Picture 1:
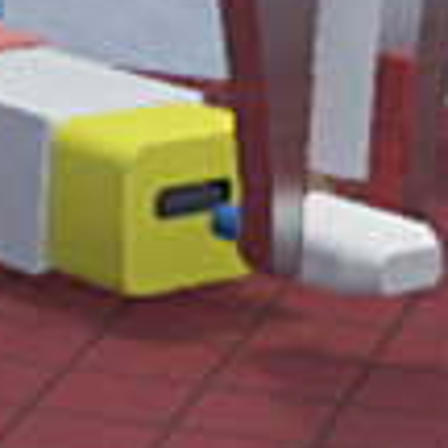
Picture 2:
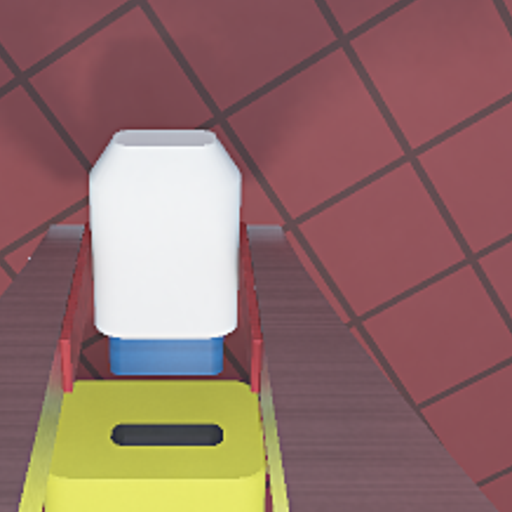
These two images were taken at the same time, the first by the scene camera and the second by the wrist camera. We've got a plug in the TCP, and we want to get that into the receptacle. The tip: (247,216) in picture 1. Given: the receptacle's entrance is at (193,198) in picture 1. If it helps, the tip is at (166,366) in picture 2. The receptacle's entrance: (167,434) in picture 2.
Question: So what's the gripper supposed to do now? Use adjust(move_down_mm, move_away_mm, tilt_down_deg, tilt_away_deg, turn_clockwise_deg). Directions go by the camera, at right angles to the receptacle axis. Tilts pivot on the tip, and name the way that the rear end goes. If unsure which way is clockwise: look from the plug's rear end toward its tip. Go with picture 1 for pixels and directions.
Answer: adjust(0.0, 0.0, 0, 0, 0)
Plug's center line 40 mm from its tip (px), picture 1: (411,269)
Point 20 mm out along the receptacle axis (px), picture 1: (271,224)
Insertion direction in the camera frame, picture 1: [-0.71, -0.17, 0.69]
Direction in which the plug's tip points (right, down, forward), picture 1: [-0.71, -0.17, 0.69]
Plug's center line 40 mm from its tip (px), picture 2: (164,137)
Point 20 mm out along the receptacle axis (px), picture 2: (166,334)
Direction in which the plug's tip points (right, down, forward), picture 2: [0.00, 0.90, 0.43]
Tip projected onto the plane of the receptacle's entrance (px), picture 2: (167,434)
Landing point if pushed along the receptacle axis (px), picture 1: (193,198)
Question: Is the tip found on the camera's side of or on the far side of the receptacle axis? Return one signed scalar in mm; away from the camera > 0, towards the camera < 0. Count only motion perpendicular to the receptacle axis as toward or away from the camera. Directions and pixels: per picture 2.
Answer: 0.0
